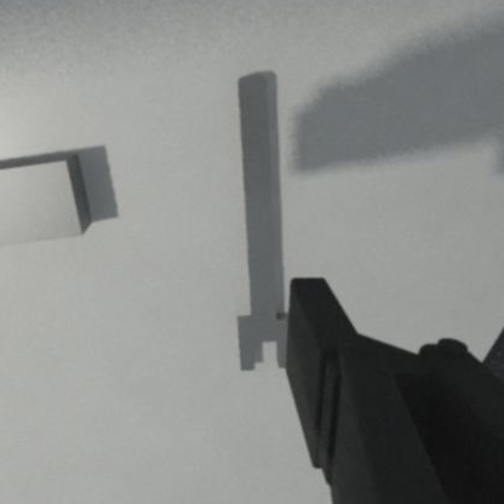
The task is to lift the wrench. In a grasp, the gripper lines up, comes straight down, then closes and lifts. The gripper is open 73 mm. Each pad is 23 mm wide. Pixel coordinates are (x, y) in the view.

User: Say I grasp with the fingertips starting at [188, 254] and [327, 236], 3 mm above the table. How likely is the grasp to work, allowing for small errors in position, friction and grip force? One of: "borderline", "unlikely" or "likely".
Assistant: likely
